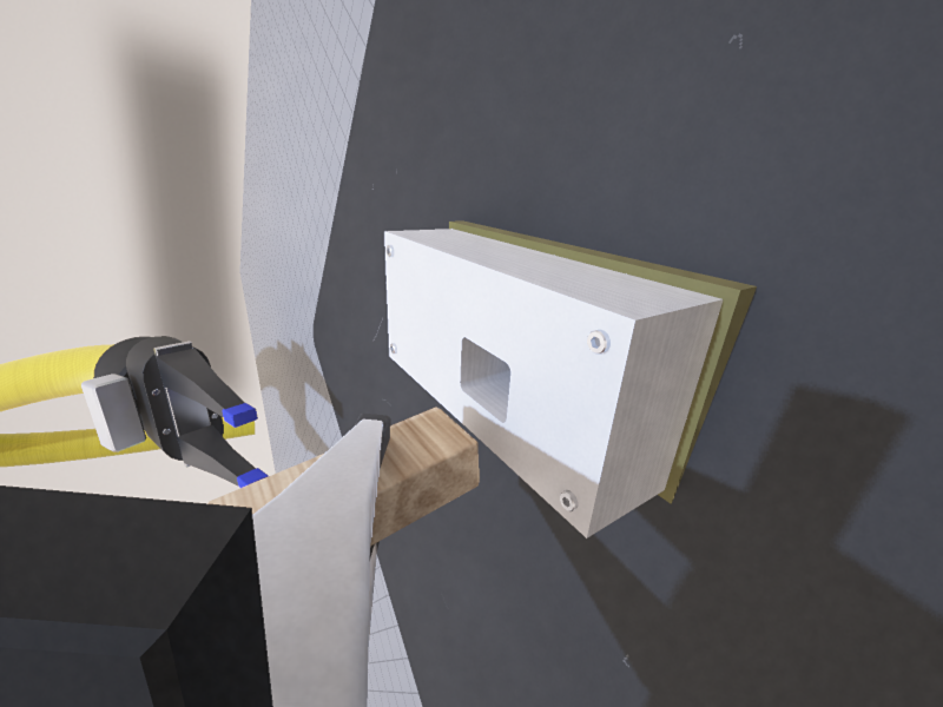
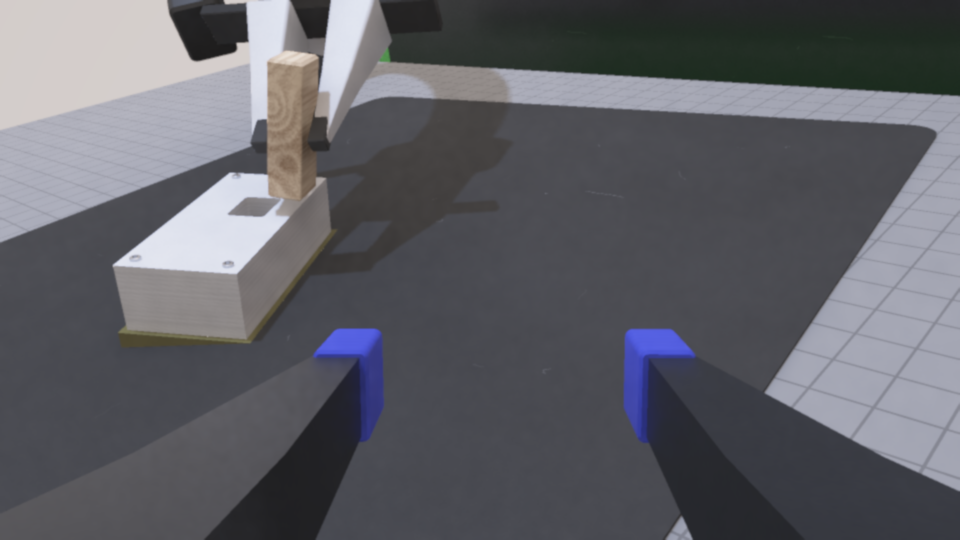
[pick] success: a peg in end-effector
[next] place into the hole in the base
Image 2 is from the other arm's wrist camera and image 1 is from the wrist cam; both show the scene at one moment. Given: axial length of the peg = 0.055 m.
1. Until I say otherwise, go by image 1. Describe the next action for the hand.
Swing the peg's rear end 6 degrees up in the image and 2 degrees closer to the camera, pivoting on its tip. Move the peg 0.0139 m up in the image and 0.0094 m closer to the camera. Then push it straight in.
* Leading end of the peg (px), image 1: x=459, y=443
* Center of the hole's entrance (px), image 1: x=482, y=378
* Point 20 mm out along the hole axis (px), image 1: x=410, y=398
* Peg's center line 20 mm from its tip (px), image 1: x=387, y=478
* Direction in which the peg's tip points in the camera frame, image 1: [0.82, -0.29, 0.49]
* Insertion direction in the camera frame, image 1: [0.83, -0.19, 0.52]
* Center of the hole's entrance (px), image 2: x=254, y=206
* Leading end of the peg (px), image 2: x=292, y=192
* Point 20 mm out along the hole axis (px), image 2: x=248, y=160
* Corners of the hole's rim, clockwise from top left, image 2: x=225, y=215, x=246, y=196, x=282, y=198, x=263, y=217
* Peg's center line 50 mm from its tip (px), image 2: x=293, y=69
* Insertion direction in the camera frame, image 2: [0.00, 0.90, 0.44]
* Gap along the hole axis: 0.0069 m
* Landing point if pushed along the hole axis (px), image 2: x=294, y=207
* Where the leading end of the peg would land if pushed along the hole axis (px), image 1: x=481, y=435
